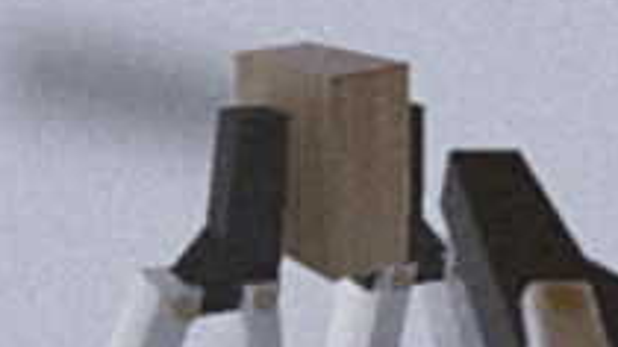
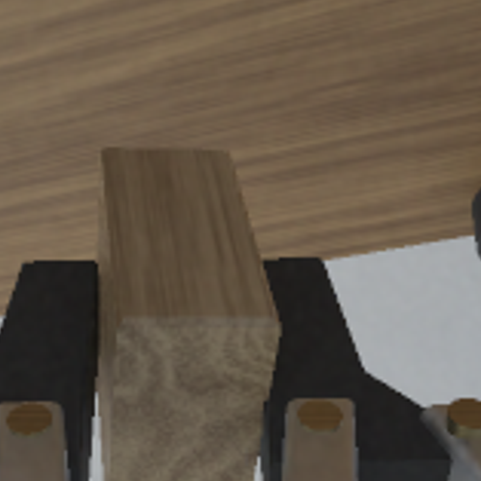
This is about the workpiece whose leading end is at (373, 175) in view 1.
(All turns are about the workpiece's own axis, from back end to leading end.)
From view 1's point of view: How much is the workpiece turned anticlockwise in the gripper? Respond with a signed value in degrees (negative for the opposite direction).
5
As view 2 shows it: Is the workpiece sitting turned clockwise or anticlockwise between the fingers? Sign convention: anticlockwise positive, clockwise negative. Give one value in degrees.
5
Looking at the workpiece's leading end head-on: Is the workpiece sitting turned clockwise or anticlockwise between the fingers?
anticlockwise
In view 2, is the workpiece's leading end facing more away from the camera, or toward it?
toward
